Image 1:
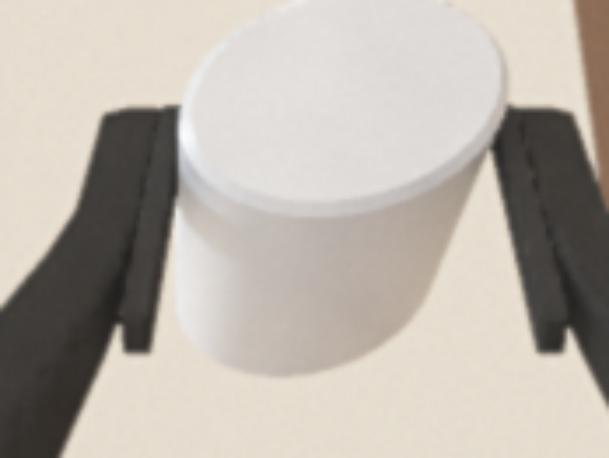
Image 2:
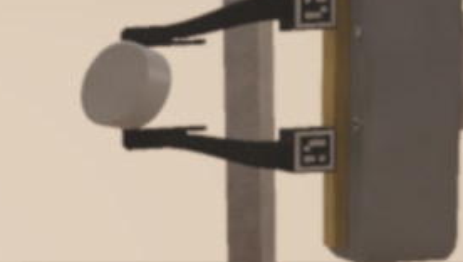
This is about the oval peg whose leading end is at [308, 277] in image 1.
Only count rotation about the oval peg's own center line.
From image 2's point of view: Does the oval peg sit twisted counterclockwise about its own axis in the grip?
no
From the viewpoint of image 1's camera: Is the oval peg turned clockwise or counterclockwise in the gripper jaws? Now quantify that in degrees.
counterclockwise, 27°
